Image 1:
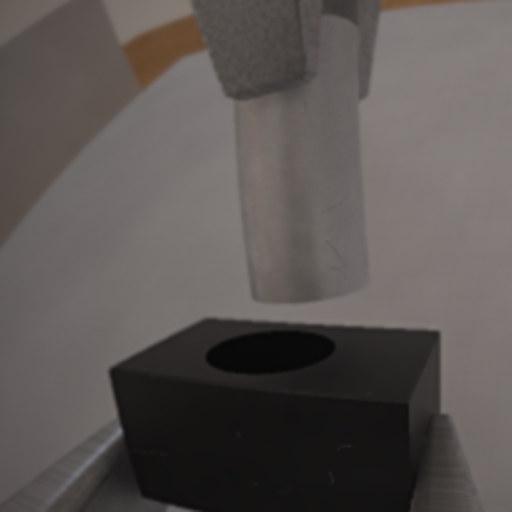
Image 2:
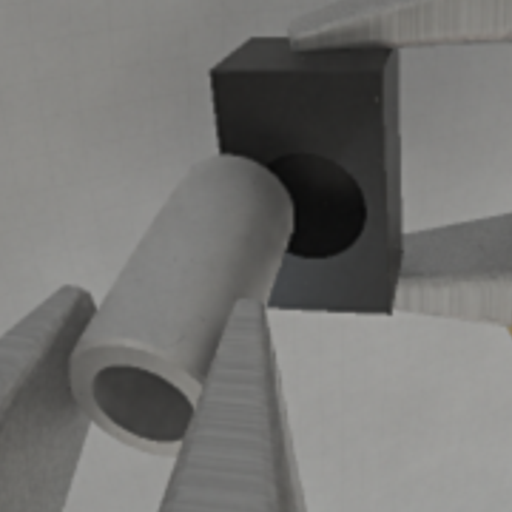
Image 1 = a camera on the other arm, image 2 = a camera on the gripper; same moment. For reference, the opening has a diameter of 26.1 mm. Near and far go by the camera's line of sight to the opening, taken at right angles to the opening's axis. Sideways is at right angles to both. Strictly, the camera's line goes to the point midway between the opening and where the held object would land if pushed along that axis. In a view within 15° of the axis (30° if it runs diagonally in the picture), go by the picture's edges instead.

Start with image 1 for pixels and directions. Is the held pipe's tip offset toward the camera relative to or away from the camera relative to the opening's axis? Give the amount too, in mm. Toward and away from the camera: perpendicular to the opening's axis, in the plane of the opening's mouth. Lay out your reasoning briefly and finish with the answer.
Image 1: tip at (310, 287), opening at (270, 349)
Image 2: tip at (233, 210), opening at (307, 208)
Let g be the gap along the axis, d the offset away from image 1's camera, and s the offset to the right in image 1
s ≈ 9.3 mm
In image 1 it looks 12.2 mm out along the axis: 0.95 g + 0.31 d - 0.02 s = 12.2
In image 2 it looks -13.7 mm across the axis (right is positive): -0.61 d - 0.79 s = -13.7
Solving: g = 9.6 mm, d = 10.4 mm
=> away, 10.4 mm

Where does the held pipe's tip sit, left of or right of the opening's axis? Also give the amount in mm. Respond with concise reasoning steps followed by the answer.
Tip at (310, 287), opening at (270, 349)
Gap along the axis ≈ 9.5 mm
Pushed straight in, it lands at (313, 330)
Its miss has a component of 44.3 px right
Scale that way ≈ 4.79 px/mm
Offset = 44.3 / 4.79 = 9.2 mm
=> right, 9.2 mm

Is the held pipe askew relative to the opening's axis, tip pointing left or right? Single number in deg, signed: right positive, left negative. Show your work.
Tip at (310, 287)
30 mm back along its center line: (298, 143)
If it were straight, that would be at (309, 143)
The difference has a component of 11.5 px left
At about 4.84 px/mm, that's 11.5 / 4.84 = 2.4 mm
Its rear end leans asin(2.4 / 30) = 5° that way, so its tip points right
=> 5
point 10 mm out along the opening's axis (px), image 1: (265, 299)
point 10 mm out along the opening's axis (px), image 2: (296, 230)
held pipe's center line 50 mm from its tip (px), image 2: (151, 386)
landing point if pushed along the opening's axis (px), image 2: (247, 190)
